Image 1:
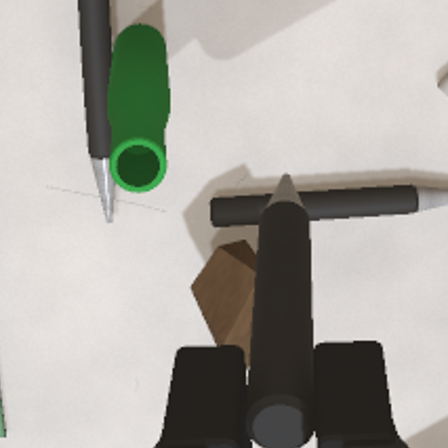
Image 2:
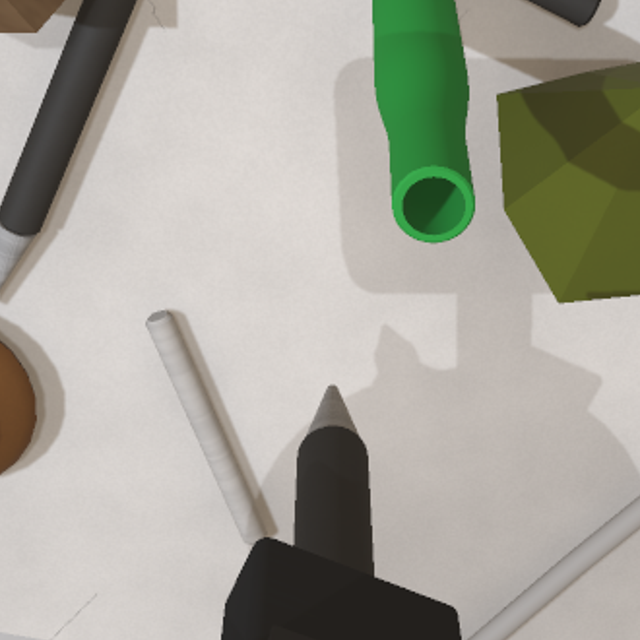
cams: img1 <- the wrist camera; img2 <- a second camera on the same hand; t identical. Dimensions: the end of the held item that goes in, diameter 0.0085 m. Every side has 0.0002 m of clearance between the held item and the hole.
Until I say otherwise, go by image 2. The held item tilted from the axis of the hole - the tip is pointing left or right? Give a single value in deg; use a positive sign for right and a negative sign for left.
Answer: -1

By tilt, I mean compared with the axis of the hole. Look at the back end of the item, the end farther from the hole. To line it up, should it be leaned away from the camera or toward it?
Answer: Away

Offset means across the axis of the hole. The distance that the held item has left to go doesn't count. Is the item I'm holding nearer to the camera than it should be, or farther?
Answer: It's farther than it should be.

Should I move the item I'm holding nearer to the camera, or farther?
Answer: I should move it nearer.
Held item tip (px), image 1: (286,177)
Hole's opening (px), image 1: (138,166)
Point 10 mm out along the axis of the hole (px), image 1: (137,182)
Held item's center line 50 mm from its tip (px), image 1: (282,295)
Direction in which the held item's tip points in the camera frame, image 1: [-0.11, -0.41, 0.90]
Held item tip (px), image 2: (332,390)
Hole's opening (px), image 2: (433,206)
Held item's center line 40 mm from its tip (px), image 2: (333,519)
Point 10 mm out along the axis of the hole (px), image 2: (437,237)
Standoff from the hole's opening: 7.6 mm
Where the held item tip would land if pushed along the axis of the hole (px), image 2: (333,363)
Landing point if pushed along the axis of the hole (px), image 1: (281,165)
